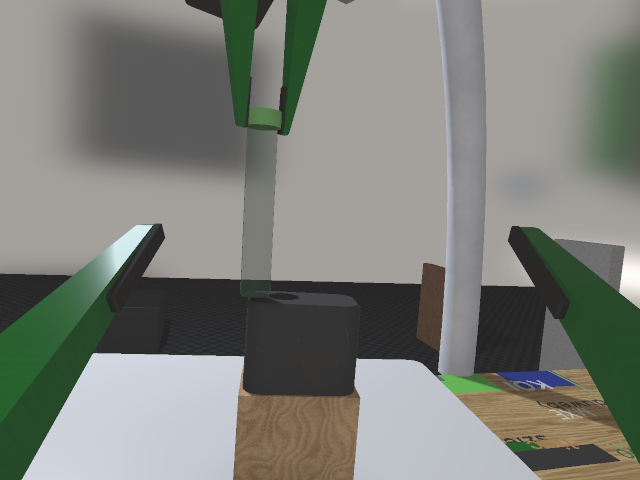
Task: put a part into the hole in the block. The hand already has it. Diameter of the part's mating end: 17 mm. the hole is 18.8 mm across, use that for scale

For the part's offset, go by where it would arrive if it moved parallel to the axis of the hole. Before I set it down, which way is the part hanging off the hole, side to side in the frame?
Left

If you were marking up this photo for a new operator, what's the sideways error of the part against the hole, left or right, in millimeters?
Left, 16.8 mm

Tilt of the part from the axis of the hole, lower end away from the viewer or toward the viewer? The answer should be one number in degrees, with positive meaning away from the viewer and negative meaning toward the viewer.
0

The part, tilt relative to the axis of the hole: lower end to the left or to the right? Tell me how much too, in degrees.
right, 1 degree

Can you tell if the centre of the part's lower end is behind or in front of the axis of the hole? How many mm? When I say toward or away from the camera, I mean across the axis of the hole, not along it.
Hard to tell from this view: somewhere between 19.0 mm in front and 7.0 mm in front. A closer look or another angle would help.
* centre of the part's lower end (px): (255, 295)
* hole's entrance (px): (283, 296)
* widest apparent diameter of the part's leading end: 27 px
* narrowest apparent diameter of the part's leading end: 6 px
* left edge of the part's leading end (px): (241, 294)
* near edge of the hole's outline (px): (283, 299)
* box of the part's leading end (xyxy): [241, 292, 268, 298]
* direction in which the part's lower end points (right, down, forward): [-0.06, 0.99, 0.09]
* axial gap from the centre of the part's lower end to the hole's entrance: 1.9 mm
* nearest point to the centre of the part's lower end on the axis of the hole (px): (283, 293)
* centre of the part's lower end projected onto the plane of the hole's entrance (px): (254, 298)
